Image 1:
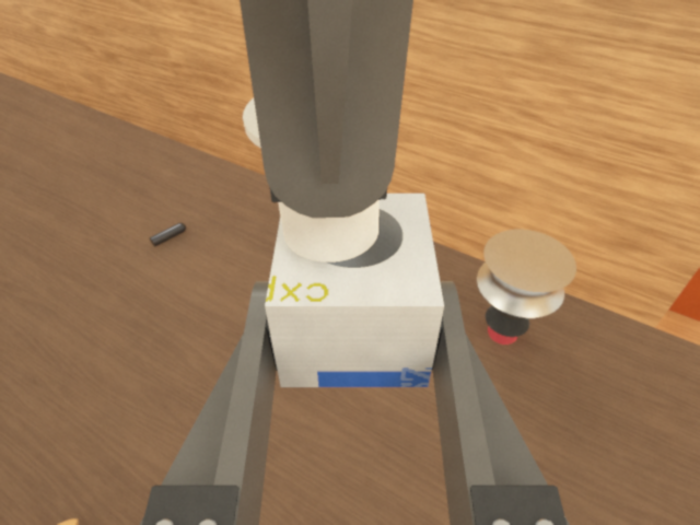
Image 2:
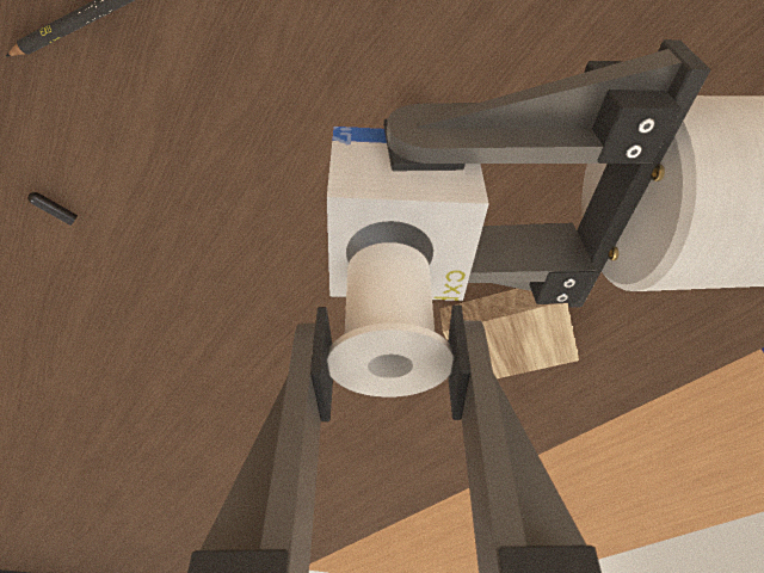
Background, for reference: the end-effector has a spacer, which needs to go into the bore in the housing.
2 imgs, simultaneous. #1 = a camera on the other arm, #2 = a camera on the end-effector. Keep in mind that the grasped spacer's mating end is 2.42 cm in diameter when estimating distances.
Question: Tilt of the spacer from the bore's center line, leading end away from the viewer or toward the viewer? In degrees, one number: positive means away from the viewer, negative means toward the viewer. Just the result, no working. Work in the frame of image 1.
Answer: 0
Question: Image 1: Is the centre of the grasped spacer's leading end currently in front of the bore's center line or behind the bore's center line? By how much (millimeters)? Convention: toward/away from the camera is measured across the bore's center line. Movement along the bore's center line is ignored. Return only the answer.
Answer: Behind, 0.2 mm
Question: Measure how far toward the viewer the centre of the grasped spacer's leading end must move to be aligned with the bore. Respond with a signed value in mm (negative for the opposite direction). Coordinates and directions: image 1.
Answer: 0.2
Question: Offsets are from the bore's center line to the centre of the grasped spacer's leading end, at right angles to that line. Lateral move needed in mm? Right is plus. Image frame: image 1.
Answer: 5.8 mm
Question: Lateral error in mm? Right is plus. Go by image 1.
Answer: -5.8 mm
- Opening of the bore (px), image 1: (354, 233)
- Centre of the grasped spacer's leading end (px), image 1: (331, 229)
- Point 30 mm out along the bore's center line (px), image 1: (354, 126)
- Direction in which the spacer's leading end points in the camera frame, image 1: [0.03, 0.71, 0.71]
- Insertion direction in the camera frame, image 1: [0.00, 0.71, 0.70]
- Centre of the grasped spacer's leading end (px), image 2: (388, 271)
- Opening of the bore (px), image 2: (389, 254)
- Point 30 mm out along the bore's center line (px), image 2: (391, 338)
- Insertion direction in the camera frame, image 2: [-0.01, -0.76, 0.65]
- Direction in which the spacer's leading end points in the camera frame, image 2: [-0.01, -0.78, 0.63]
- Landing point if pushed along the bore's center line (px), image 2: (388, 268)
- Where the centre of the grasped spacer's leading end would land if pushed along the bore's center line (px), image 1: (331, 233)
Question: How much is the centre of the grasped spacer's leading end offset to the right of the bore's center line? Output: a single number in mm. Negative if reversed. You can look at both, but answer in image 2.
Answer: -0.5
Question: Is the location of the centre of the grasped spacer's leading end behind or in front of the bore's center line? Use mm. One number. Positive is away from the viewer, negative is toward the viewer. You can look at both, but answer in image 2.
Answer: 5.8
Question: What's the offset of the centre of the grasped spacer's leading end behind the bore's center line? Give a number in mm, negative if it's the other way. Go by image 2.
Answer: 5.8
